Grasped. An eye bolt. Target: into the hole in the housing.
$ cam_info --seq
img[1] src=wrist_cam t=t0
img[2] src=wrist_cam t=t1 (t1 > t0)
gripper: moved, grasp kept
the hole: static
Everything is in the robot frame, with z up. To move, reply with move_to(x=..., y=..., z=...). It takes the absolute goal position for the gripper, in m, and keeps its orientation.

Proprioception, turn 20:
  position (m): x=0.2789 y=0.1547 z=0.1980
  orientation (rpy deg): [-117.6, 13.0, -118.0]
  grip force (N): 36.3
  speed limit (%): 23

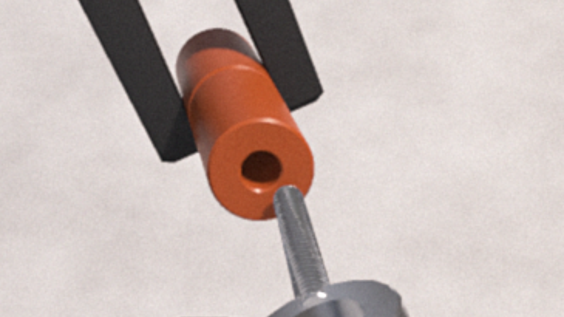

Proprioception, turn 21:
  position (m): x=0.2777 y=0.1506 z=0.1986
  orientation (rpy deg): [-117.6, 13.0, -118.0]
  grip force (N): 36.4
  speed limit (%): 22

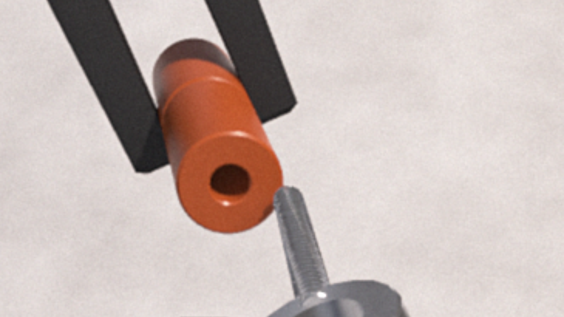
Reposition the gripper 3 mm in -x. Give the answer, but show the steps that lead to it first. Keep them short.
Now at x=0.2777 y=0.1506 z=0.1986
Move by x=-0.0030 y=0.0000 z=0.0000
x: 0.2777 - 0.0030 = 0.2747
y: 0.1506 + 0.0000 = 0.1506
z: 0.1986 + 0.0000 = 0.1986
So: move_to(x=0.2747, y=0.1506, z=0.1986)
